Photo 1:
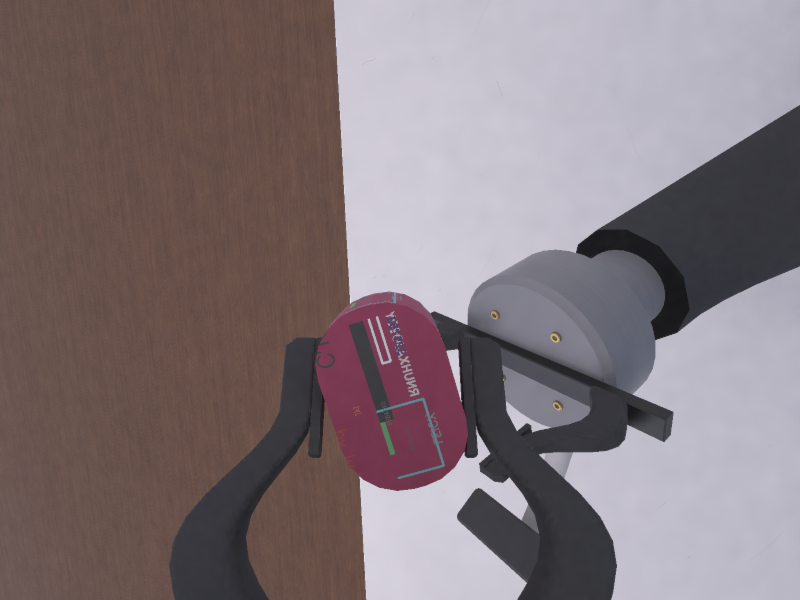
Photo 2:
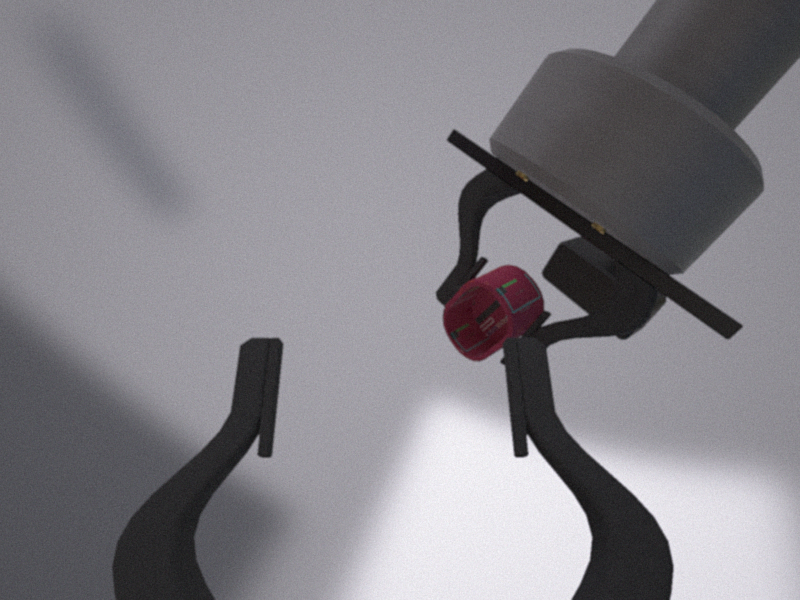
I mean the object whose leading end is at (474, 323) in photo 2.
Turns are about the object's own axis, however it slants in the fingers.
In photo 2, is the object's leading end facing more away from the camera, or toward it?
toward
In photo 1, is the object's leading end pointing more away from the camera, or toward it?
away
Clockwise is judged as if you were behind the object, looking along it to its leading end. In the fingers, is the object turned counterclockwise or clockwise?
counterclockwise
